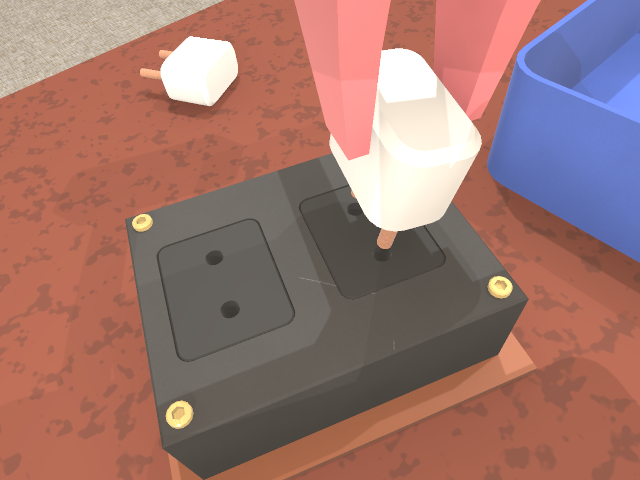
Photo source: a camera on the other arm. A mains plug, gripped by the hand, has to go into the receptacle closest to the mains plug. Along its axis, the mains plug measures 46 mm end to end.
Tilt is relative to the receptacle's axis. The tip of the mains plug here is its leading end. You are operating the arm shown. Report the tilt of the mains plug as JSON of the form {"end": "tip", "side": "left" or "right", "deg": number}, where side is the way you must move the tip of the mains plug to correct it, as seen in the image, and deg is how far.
{"end": "tip", "side": "right", "deg": 10.5}
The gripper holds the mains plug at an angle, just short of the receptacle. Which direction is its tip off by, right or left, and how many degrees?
Left, 10.5 degrees
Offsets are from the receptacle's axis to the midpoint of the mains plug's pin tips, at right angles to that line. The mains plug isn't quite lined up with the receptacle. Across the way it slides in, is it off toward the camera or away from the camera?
away
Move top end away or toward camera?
away
